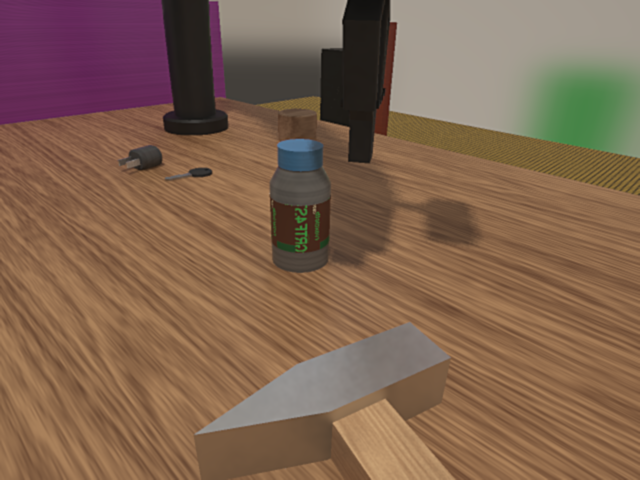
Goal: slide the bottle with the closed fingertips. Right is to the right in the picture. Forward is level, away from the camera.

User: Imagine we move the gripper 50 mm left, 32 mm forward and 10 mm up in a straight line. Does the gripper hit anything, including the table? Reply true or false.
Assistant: true
